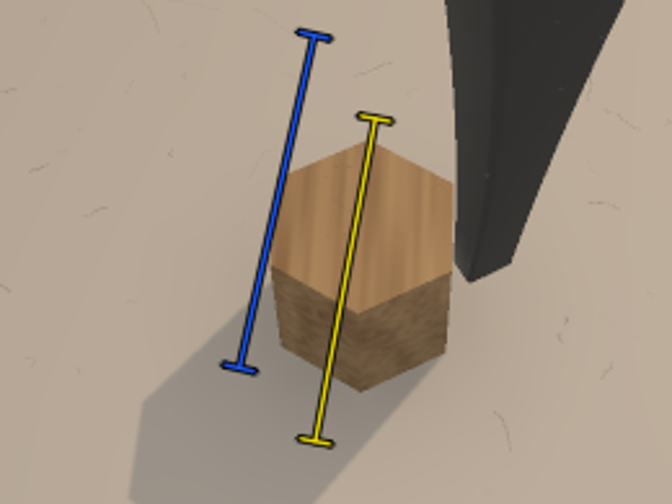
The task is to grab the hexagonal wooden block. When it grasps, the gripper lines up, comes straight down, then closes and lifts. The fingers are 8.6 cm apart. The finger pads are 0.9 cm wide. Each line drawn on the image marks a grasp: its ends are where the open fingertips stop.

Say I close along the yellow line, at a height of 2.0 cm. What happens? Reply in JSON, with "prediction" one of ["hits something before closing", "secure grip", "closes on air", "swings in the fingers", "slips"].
{"prediction": "secure grip"}
